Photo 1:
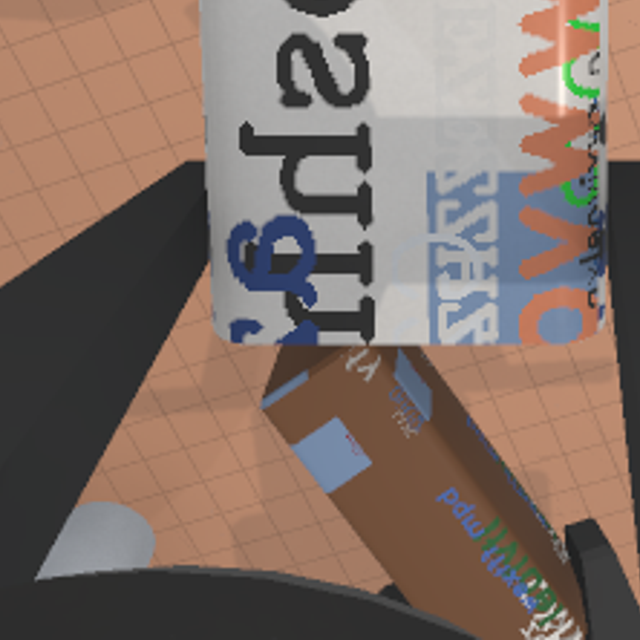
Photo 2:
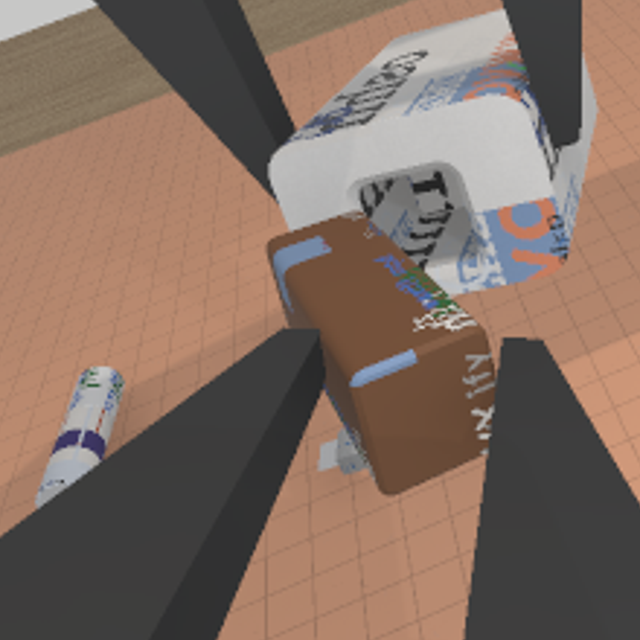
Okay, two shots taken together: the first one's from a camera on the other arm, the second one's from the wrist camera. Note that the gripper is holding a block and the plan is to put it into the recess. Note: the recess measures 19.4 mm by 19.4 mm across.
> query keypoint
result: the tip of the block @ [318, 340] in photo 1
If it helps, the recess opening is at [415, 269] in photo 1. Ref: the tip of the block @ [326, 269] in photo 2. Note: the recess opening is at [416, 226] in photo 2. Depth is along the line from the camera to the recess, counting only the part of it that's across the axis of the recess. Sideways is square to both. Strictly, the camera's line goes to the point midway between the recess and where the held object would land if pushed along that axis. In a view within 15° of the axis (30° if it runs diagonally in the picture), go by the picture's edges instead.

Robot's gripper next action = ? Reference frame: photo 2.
Swing the block's rear end 23.0° to the left and 25.2° away from the viewer, pivoting on its tip. Turn it 5.6° anticlockwise, as seen from its rear end. Shift the block 10 mm to the right and 11 mm toward the viewer. Then slide it straight in.
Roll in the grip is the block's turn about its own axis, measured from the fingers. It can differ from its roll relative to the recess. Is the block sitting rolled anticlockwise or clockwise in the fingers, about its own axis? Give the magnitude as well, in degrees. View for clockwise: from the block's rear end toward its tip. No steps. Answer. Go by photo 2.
14.4° anticlockwise
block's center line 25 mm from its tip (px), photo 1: [414, 468]
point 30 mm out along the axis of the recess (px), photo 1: [418, 460]
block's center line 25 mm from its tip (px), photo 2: [364, 319]
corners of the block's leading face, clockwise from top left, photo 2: [267, 242], [359, 211], [381, 294], [292, 327]
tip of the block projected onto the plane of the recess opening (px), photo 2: [345, 241]
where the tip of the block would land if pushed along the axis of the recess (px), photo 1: [316, 269]
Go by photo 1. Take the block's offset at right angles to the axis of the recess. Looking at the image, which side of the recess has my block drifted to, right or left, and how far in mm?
Left, 14 mm
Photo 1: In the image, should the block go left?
No
